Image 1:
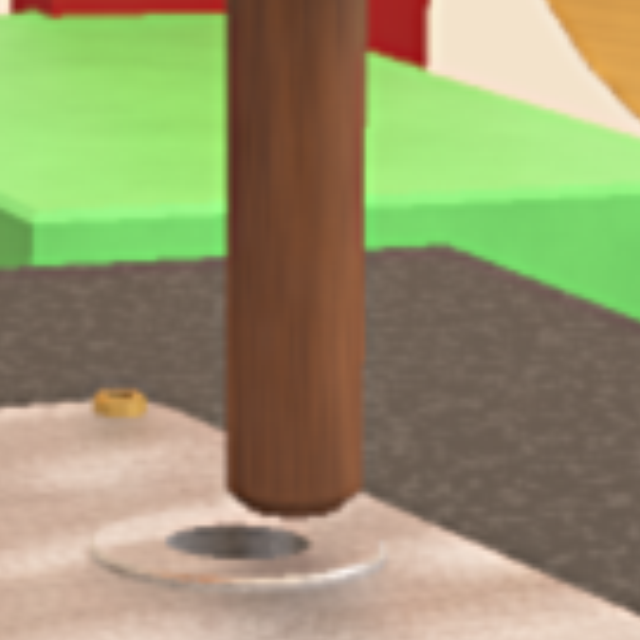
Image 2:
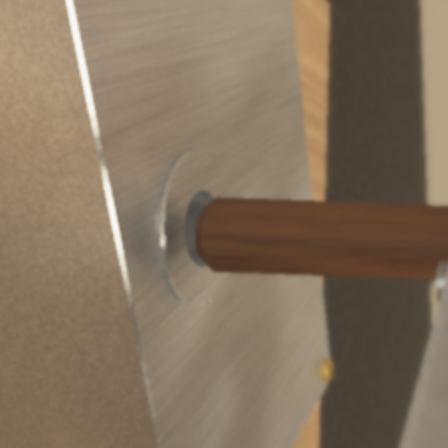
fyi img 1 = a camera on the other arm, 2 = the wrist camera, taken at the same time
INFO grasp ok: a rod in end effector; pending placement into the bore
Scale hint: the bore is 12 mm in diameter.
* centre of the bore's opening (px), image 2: [203, 228]
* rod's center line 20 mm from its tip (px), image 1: [294, 265]
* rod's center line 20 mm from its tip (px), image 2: [340, 239]
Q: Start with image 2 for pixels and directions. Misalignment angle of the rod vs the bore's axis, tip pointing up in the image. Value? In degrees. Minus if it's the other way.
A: 1
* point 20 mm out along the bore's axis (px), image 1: [243, 301]
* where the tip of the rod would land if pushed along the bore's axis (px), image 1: [292, 539]
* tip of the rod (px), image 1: [293, 507]
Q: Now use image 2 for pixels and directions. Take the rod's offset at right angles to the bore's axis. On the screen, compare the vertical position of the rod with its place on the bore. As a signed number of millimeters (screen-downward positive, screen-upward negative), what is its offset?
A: +0.9 mm
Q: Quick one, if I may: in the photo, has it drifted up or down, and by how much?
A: Down, 0.9 mm
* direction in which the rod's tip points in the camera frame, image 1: [0.00, 0.94, 0.34]
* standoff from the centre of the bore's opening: 2.6 mm
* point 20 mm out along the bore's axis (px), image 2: [331, 230]
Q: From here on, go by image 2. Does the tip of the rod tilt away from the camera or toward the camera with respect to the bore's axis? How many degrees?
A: toward, 1°
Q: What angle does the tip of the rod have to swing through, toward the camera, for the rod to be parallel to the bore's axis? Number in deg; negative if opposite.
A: -1
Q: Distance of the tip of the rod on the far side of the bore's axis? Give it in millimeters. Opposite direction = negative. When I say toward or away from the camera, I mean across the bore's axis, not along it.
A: -4.7
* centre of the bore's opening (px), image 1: [237, 542]
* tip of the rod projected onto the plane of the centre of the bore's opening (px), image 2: [188, 234]
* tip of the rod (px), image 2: [206, 234]
